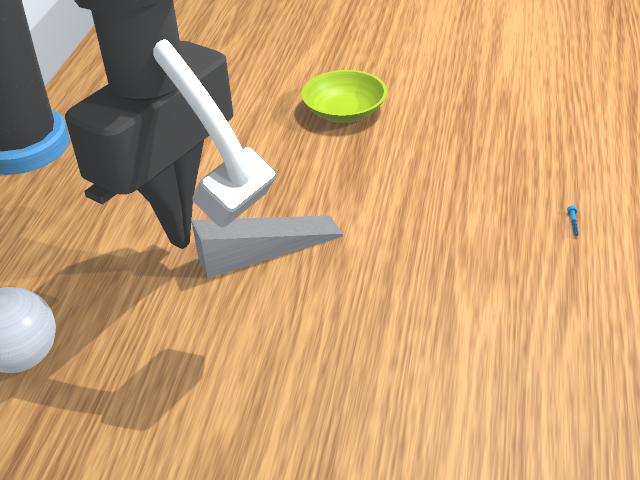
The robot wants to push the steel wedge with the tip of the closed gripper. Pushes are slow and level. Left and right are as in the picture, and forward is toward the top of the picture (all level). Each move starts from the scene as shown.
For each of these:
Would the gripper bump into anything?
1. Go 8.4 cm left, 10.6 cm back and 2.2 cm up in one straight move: Yes
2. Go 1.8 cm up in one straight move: No
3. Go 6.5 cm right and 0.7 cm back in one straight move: Yes
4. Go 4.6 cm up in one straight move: No
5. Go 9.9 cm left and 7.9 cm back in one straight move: Yes
